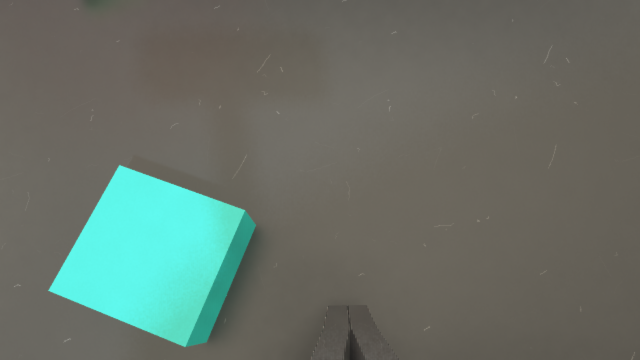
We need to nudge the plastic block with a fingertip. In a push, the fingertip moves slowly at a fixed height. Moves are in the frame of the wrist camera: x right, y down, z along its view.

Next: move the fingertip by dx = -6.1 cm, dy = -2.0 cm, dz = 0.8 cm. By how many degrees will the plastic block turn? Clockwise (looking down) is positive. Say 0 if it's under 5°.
0
